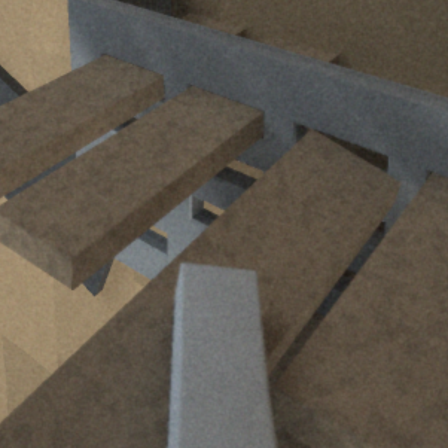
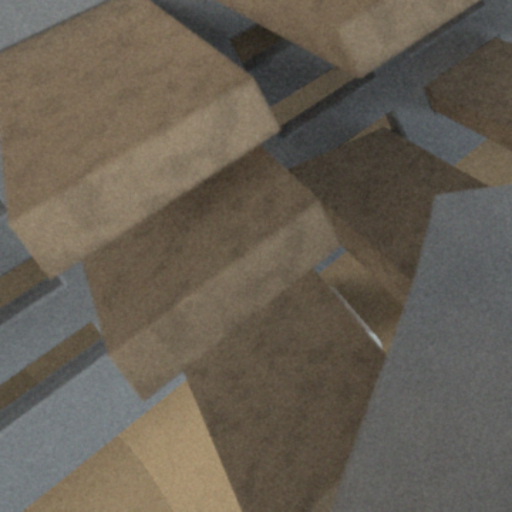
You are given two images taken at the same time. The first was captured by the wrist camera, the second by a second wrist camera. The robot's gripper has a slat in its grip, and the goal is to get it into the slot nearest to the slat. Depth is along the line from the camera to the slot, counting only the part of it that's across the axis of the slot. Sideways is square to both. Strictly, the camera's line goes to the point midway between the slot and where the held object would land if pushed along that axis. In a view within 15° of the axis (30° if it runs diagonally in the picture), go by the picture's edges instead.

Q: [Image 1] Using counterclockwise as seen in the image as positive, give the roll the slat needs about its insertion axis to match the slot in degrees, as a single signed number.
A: 13

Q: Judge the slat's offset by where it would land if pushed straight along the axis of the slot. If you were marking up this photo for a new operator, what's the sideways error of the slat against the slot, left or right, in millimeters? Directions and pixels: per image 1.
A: Right, 3 mm

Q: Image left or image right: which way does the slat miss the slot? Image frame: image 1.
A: Image right

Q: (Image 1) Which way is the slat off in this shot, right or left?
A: It's off to the right.

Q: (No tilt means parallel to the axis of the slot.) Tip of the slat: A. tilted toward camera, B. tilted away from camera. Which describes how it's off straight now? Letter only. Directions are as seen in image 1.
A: A
